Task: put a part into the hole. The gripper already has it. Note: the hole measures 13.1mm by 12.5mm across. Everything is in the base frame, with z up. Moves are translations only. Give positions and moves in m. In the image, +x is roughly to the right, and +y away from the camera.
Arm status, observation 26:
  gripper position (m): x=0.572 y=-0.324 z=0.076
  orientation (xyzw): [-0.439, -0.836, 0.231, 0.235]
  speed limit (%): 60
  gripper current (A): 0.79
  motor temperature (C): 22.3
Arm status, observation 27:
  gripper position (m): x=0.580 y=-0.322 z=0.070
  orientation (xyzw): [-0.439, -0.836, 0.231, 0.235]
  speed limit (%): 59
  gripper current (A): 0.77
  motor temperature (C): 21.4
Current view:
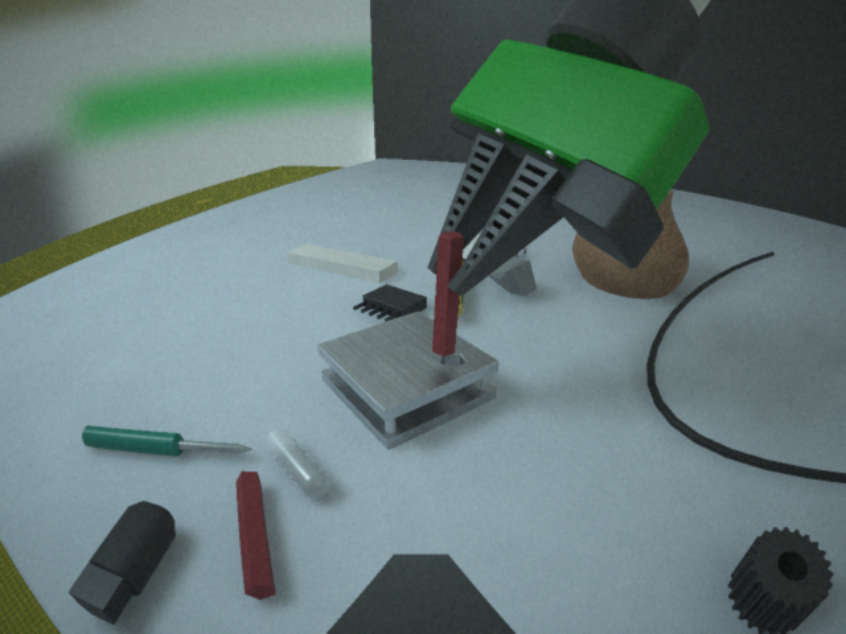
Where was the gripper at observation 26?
x=0.572 y=-0.324 z=0.076
